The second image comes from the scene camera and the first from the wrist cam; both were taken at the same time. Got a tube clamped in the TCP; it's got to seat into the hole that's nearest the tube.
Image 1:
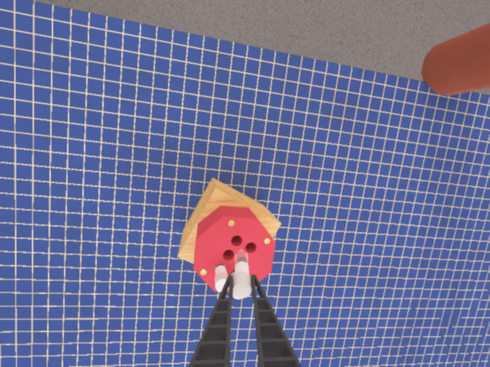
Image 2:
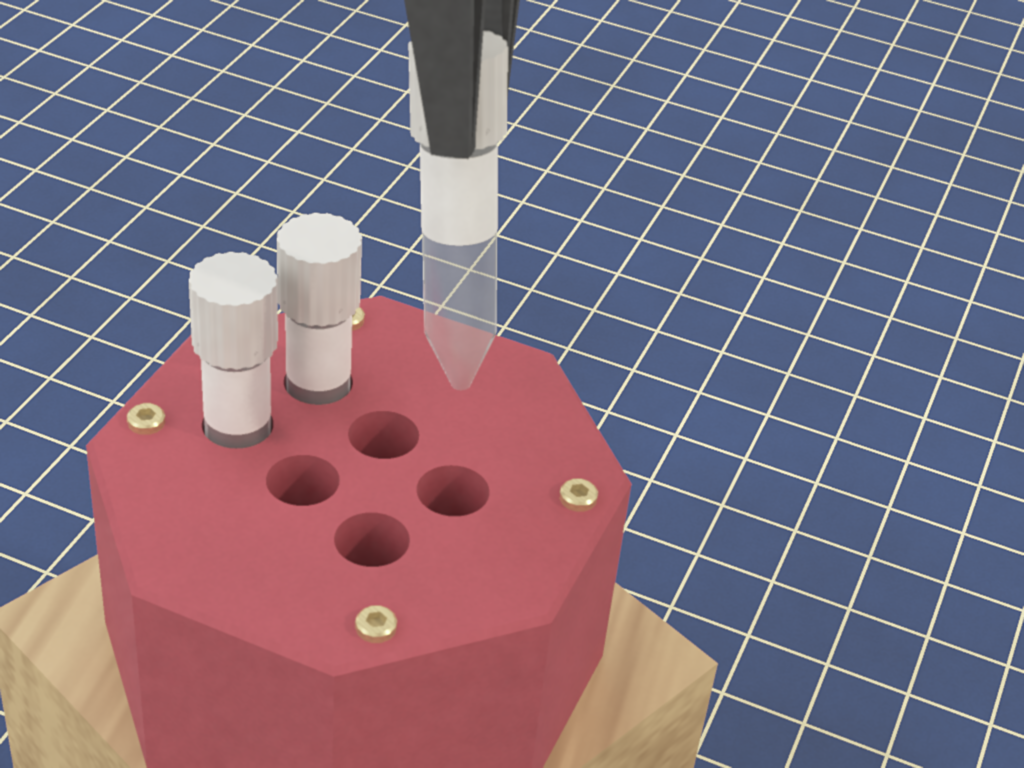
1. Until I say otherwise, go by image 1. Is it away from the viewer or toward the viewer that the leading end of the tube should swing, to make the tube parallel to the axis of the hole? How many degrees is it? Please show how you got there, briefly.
Leading end at (241, 250)
30 mm back along its center line: (241, 272)
If it were straight, that would be at (247, 267)
The difference has a component of 2.4 px away from the viewer
At about 1.25 px/mm, that's 2.4 / 1.25 = 1.9 mm
Its back end leans asin(1.9 / 30) = 4° that way, so its leading end points toward the viewer
=> away, 4°
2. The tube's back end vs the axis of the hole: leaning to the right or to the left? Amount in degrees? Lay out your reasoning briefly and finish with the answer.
Leading end at (241, 250)
30 mm back along its center line: (241, 272)
If it were straight, that would be at (247, 267)
The difference has a component of 7.0 px to the left
At about 1.39 px/mm, that's 7.0 / 1.39 = 5.0 mm
Its back end leans asin(5.0 / 30) = 10° that way, so its leading end points to the right
=> left, 10°
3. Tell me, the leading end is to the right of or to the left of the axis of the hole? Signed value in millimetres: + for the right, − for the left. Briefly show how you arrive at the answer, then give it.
Leading end at (241, 250), hole at (236, 240)
Gap along the axis ≈ 21.2 mm
Pushed straight in, it lands at (237, 240)
Its miss has a component of 1.2 px to the right
Scale that way ≈ 1.09 px/mm
Offset = 1.2 / 1.09 = 1.1 mm
=> 1.1
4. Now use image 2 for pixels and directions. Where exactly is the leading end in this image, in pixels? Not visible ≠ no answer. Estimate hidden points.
(461, 385)
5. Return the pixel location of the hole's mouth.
(453, 490)
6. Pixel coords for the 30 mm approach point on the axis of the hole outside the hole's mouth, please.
(465, 331)
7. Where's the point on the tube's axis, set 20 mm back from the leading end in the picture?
(459, 256)
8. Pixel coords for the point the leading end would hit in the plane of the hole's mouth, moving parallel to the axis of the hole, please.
(452, 495)
